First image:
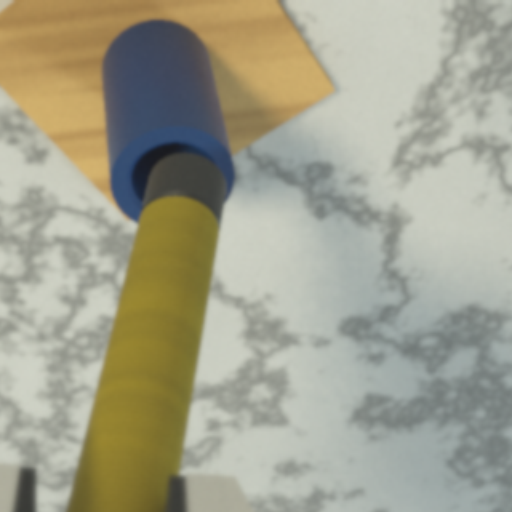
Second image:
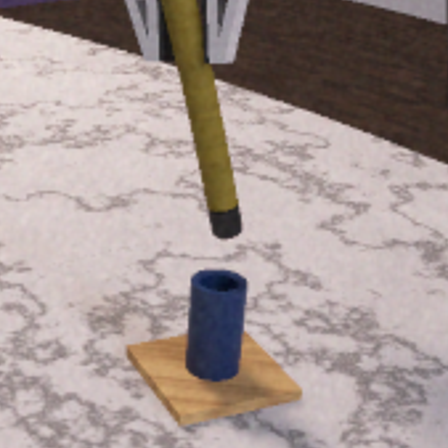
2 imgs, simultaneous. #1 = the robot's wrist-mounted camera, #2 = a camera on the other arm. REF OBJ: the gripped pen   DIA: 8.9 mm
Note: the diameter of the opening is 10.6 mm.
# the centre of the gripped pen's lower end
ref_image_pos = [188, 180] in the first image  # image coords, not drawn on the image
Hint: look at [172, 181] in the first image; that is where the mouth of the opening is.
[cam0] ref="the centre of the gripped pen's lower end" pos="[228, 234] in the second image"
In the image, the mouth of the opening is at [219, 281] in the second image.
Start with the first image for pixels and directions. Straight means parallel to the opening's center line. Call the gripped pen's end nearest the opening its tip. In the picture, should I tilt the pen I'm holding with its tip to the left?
Yes
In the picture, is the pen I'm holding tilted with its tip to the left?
No
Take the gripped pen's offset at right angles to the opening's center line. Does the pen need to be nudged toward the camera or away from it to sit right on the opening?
Away from it
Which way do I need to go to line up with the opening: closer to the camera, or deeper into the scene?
Deeper into the scene.
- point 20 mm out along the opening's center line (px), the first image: [188, 284]
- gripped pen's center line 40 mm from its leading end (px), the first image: [131, 454]
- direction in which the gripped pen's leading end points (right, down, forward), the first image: [0.16, -0.74, 0.66]
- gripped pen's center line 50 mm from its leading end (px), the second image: [192, 58]
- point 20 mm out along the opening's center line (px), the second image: [223, 213]
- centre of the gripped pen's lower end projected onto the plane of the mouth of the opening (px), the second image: [225, 270]
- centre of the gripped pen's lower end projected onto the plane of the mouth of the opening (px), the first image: [179, 128]
